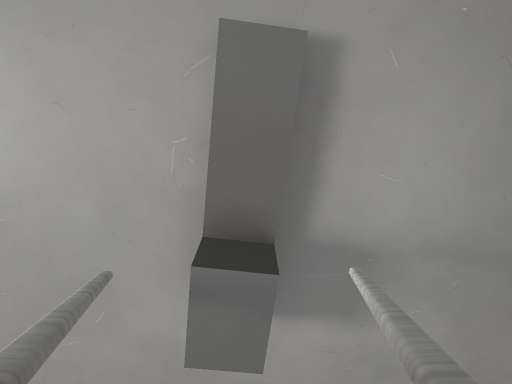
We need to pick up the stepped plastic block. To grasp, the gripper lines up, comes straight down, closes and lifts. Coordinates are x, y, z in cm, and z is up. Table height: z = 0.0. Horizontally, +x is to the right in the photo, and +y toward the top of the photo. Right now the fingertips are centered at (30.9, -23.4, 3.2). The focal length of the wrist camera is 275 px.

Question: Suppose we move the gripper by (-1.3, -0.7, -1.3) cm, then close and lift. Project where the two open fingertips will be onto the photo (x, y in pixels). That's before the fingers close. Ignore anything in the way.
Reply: (101, 271) and (313, 268)

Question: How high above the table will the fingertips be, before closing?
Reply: 1.9 cm

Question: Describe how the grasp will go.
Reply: It's held firmly, and lifts cleanly.
